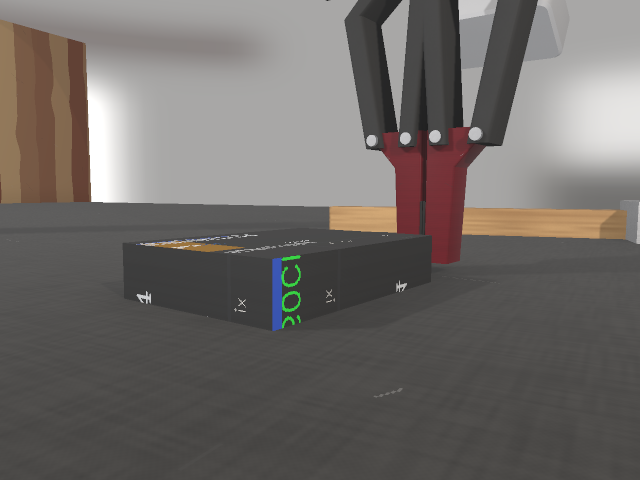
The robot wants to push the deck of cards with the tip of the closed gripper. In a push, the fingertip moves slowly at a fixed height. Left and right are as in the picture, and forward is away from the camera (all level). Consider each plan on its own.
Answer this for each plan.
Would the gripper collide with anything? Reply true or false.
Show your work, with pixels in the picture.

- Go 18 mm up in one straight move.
Path of the gripper's tip: (428, 260) to (429, 213)
Height above the table: 5 mm to 23 mm
Nothing is in the way.
Answer: false

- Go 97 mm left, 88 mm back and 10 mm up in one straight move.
Path of the gripper's tip: (428, 260) to (81, 265)
Height above the table: 5 mm to 15 mm
After 16 mm, a finger hits the deck of cards at (421, 234).
Answer: true

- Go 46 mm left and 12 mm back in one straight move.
Path of the gripper's tip: (428, 260) to (312, 264)
Height above the table: 5 mm to 5 mm
After 19 mm, a finger hits the deck of cards at (399, 233).
Answer: true
